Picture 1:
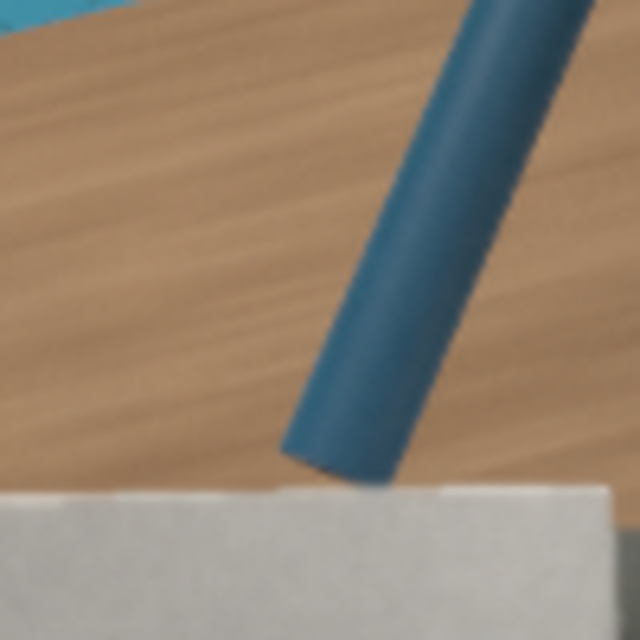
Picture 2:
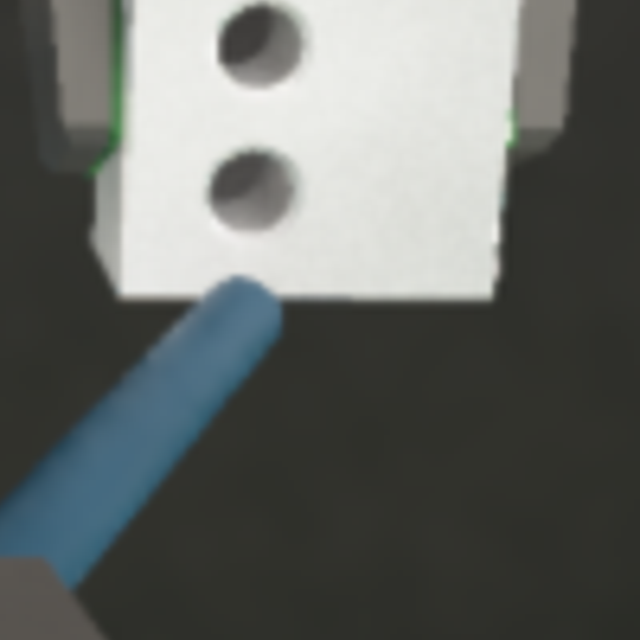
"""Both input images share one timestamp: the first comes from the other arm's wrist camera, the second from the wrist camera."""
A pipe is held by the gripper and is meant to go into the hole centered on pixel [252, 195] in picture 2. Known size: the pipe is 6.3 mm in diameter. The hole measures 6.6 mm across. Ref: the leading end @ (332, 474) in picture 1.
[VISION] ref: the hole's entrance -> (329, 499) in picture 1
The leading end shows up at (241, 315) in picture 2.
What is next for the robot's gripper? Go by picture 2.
Tilt the pipe's tail end 24.5° to the right, pivoting on its leading end. Shift the pipe 0.7 mm to the right and 9.1 mm toward the top of the picture. Then slide it straight in.
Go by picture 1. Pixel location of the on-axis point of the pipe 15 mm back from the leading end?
(440, 219)
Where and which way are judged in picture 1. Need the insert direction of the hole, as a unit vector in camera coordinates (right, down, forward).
[0.02, 0.99, -0.12]
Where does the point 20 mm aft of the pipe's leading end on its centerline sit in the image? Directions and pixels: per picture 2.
(172, 392)
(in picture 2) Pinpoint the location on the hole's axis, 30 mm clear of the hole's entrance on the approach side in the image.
(345, 307)
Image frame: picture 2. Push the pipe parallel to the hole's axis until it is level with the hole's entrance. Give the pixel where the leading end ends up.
(238, 310)
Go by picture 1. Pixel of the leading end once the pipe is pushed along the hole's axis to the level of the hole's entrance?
(332, 501)
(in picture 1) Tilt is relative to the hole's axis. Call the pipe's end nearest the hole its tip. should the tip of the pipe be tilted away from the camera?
yes
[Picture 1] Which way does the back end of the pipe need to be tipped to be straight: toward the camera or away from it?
The back end needs to be tipped toward the camera.
